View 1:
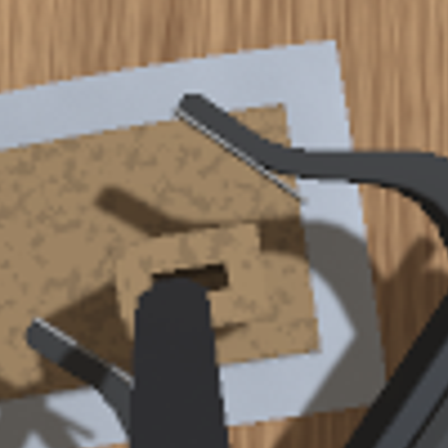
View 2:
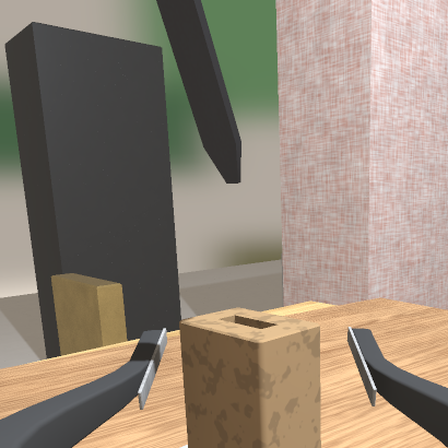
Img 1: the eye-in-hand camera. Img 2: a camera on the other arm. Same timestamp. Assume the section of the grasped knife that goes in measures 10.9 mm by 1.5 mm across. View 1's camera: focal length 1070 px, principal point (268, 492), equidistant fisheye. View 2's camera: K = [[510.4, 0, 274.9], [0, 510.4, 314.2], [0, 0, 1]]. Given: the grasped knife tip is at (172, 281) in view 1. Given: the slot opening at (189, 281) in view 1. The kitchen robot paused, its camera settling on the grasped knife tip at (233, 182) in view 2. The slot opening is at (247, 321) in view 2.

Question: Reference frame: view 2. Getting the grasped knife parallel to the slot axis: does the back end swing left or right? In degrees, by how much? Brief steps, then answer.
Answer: Tip at (233, 182)
30 mm back along its center line: (185, 24)
If it were straight, that would be at (226, 26)
The difference has a component of 39.5 px left
At about 5.28 px/mm, that's 39.5 / 5.28 = 7.5 mm
Its back end leans asin(7.5 / 30) = 14° that way, so its tip points right
Answer: Right, 14°

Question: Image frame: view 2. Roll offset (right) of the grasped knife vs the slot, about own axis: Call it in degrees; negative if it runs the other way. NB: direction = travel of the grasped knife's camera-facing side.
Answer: -2

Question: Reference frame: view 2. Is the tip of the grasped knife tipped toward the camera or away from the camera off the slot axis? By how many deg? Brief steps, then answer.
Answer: If it were straight, the grasped knife would be seen about 92° from end-on
It's seen about 78° from end-on
Its back end leans 92 - 78 = 14° toward the camera, so its tip points away from the camera
Answer: Away, 14°

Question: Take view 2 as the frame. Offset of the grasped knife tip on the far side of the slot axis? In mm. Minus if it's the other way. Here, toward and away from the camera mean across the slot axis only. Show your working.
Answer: Tip at (233, 182), slot at (247, 321)
Gap along the axis ≈ 29.9 mm
Pushed straight in, it lands at (239, 321)
Its miss has a component of 0.9 px away from the camera
Scale that way ≈ 1.04 px/mm
Offset = 0.9 / 1.04 = 0.9 mm
Answer: 0.9
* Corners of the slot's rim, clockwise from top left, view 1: (149, 274), (226, 262), (230, 288), (153, 300)
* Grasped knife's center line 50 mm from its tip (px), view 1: (177, 411)
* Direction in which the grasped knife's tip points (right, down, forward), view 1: [-0.10, -0.48, 0.87]
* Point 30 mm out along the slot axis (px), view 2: (241, 182)
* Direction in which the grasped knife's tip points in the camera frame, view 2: [0.26, 0.85, 0.45]
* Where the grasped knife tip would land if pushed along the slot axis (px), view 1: (181, 286)

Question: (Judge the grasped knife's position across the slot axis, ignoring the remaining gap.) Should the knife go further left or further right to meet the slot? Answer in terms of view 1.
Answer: right

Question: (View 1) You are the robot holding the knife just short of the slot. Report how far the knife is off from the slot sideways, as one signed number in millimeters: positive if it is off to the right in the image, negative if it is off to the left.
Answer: -1.6 mm
